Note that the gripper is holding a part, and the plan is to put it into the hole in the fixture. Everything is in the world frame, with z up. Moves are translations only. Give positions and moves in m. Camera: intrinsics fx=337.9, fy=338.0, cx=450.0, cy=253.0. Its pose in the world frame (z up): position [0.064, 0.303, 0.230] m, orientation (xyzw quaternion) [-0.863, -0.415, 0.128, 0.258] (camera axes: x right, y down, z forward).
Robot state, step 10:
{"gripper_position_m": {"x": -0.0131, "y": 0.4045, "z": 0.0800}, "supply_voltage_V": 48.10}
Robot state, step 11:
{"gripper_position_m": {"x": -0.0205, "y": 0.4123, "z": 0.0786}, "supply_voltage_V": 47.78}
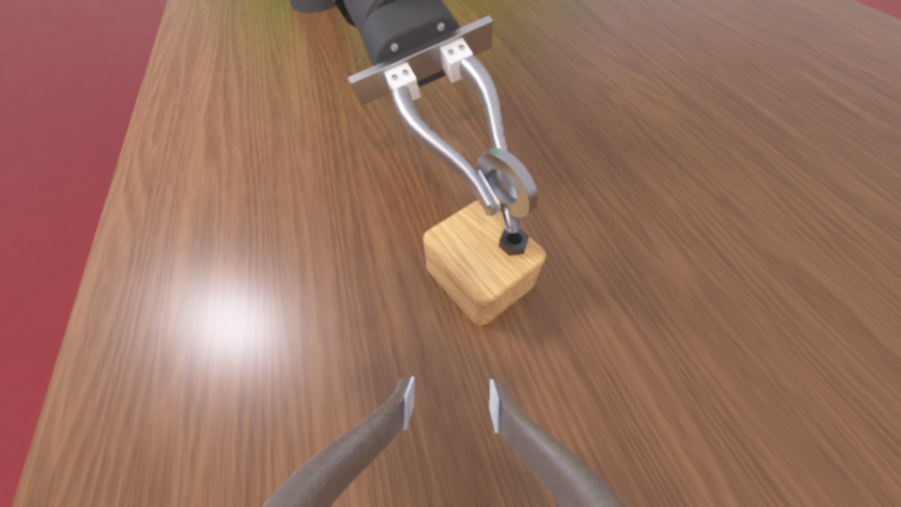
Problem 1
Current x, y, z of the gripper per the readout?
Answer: {"x": -0.0205, "y": 0.4123, "z": 0.0786}
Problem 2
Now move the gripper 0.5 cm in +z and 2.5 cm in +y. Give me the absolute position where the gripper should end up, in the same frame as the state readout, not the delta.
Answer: {"x": -0.0205, "y": 0.4373, "z": 0.0836}
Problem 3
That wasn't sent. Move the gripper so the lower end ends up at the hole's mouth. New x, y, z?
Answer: {"x": -0.0164, "y": 0.4114, "z": 0.0720}
